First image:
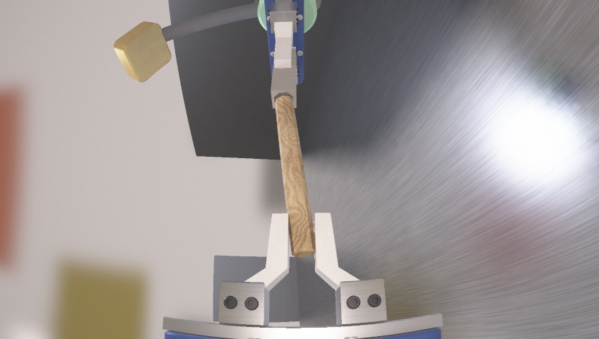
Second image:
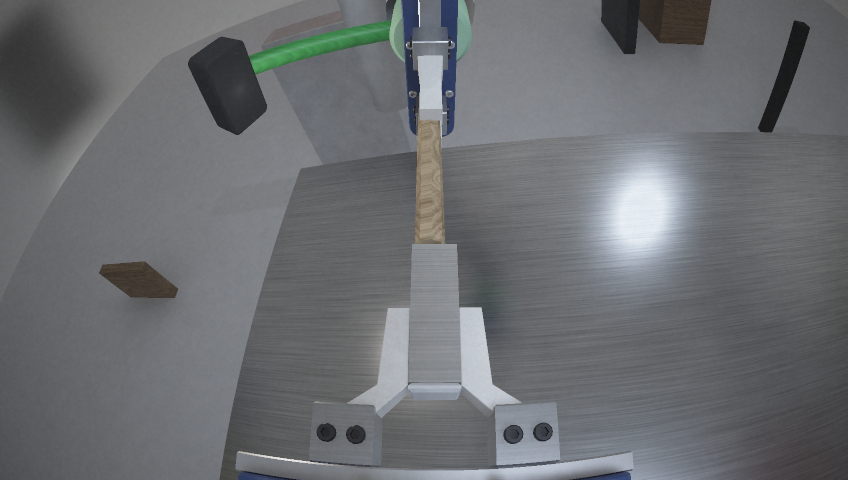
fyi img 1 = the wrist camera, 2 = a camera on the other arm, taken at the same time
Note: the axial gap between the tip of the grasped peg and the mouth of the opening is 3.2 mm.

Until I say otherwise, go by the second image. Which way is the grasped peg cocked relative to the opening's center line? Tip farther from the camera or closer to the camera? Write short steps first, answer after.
Tip at (430, 247)
50 mm back along its center line: (429, 156)
If it were straight, that would be at (430, 146)
The difference has a component of 9.8 px farther from the camera
At about 1.67 px/mm, that's 9.8 / 1.67 = 5.9 mm
Its rear end leans asin(5.9 / 50) = 7° that way, so its tip points closer to the camera
Answer: closer
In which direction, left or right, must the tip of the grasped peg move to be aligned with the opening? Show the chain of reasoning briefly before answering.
Tip at (430, 247), opening at (434, 255)
Gap along the axis ≈ 3.2 mm
Pushed straight in, it lands at (430, 255)
Its miss has a component of 4.4 px left
Scale that way ≈ 2.95 px/mm
Offset = 4.4 / 2.95 = 1.5 mm
Answer: right
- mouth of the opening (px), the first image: (283, 99)
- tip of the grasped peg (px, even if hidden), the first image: (283, 101)
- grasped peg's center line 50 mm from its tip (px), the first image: (293, 174)
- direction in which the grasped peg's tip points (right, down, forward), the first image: [-0.13, -0.84, 0.53]
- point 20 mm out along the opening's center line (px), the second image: (434, 208)
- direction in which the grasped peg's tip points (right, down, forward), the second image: [0.00, 0.77, -0.64]
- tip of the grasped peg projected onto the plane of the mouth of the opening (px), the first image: (284, 97)
